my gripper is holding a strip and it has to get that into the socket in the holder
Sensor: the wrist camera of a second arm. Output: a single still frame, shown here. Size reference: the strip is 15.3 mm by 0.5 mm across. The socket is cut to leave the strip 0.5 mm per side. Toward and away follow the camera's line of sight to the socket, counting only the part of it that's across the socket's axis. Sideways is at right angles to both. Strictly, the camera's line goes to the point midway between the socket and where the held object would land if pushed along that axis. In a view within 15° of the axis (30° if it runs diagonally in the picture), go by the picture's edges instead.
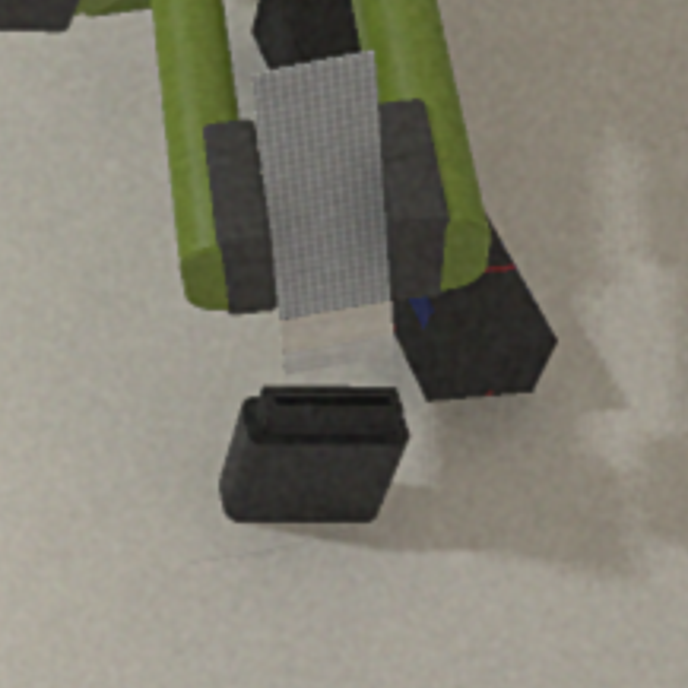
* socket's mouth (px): x=332, y=399
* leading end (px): x=339, y=364
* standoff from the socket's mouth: 6 mm
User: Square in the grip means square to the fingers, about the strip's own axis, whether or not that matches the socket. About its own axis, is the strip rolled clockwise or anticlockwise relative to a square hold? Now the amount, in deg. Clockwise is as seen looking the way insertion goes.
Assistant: 7.5 degrees anticlockwise
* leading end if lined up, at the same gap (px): x=342, y=373
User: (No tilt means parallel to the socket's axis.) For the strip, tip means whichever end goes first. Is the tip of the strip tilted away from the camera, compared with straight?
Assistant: No
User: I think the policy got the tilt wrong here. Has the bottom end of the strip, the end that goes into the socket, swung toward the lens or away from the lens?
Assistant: toward
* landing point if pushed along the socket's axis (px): x=330, y=390
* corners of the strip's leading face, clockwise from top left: x=286, y=372, x=392, y=353, x=393, y=355, x=286, y=374
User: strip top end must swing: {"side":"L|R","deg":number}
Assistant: {"side":"R","deg":17.4}
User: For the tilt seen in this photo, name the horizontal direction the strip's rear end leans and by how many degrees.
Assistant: Left, 17.4°
